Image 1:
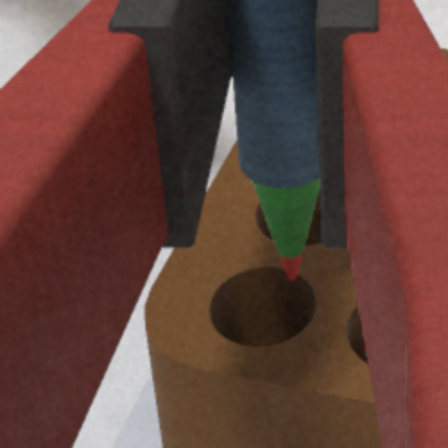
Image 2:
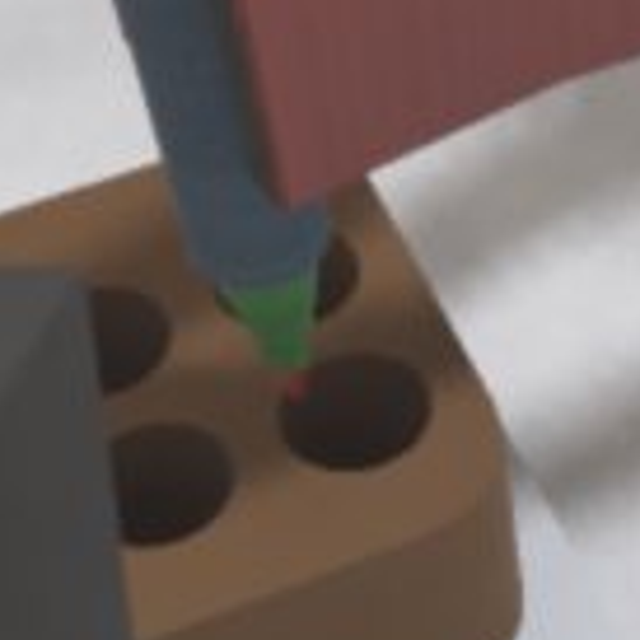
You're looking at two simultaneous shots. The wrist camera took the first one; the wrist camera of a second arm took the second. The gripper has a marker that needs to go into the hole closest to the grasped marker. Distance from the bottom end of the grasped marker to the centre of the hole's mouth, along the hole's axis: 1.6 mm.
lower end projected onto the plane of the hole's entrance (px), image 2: (300, 406)
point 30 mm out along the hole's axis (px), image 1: (251, 131)
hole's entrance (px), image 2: (354, 411)
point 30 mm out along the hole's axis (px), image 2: (306, 185)
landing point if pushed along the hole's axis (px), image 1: (292, 285)
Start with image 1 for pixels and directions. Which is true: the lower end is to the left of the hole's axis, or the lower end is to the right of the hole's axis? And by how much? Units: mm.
right, 4.3 mm
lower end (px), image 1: (291, 277)
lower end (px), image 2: (297, 395)
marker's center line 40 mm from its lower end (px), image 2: (219, 75)
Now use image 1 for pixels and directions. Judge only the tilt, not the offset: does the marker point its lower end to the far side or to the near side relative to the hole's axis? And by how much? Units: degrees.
0°
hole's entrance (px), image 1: (262, 305)
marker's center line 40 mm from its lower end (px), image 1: (280, 37)
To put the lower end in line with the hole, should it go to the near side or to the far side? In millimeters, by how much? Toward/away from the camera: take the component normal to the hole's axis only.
near side, 3.2 mm
